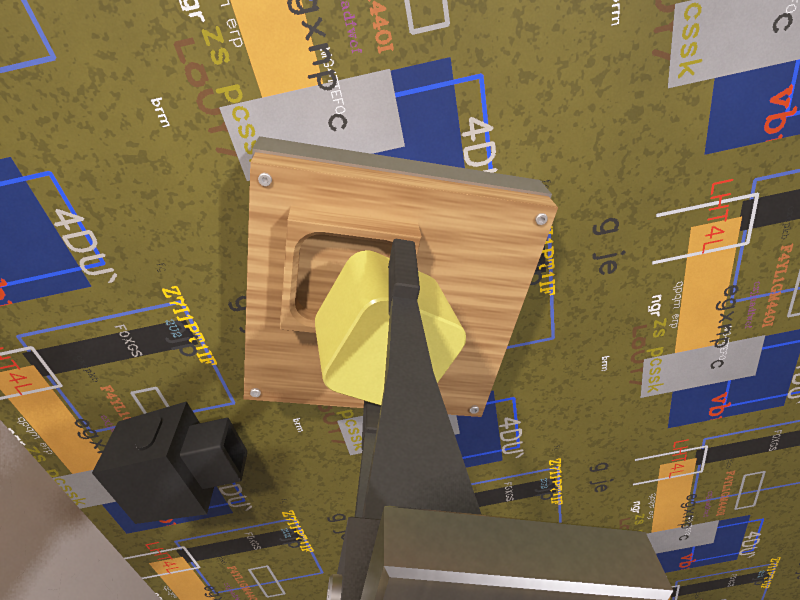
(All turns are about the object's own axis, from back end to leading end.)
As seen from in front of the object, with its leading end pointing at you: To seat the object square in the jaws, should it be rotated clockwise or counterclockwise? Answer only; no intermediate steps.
clockwise
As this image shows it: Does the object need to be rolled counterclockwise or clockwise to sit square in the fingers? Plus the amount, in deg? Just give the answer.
counterclockwise, 21°
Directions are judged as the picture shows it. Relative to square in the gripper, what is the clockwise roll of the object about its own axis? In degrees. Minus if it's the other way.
+21
